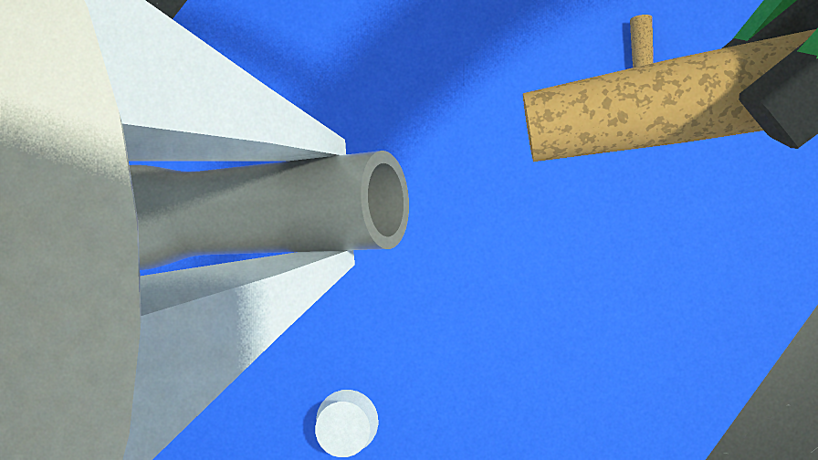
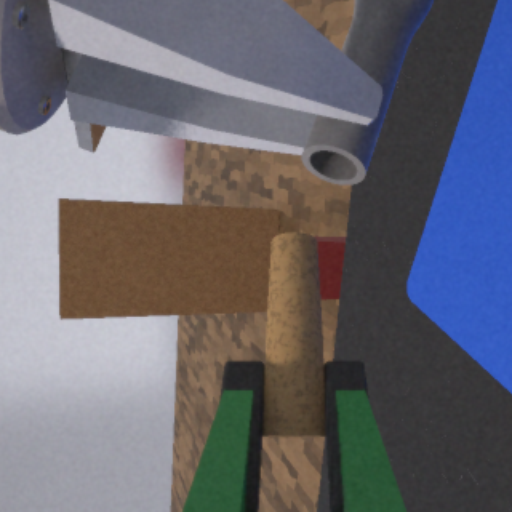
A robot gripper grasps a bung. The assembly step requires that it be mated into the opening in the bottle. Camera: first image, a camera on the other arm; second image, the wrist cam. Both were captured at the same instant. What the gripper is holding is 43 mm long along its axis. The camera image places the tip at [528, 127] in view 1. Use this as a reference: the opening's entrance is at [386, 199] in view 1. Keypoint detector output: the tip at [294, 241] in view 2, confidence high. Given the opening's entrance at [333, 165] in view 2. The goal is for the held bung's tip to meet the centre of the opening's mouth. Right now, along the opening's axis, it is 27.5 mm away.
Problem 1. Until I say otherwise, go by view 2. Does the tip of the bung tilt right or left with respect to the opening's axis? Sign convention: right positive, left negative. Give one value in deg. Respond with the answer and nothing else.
-18

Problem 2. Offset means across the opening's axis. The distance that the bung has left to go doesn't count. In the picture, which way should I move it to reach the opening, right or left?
right

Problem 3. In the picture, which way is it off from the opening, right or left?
left

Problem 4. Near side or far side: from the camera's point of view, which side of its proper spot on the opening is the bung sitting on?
Near side

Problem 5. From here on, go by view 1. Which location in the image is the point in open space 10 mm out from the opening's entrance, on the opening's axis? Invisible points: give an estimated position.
[438, 196]

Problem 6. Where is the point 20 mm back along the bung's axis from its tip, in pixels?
[667, 103]

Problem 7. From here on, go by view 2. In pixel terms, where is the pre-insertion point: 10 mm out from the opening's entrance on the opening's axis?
[321, 198]

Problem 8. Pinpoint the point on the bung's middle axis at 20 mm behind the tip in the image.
[294, 327]

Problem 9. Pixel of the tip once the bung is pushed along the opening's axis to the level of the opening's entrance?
[330, 141]

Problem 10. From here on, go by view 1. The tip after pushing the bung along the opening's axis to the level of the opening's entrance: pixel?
[369, 146]

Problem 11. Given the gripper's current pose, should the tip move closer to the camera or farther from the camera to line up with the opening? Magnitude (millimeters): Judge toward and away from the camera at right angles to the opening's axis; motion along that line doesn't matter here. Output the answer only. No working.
4.1 mm farther

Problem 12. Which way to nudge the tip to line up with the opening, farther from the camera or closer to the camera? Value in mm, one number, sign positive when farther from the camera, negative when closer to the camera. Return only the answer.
4.1
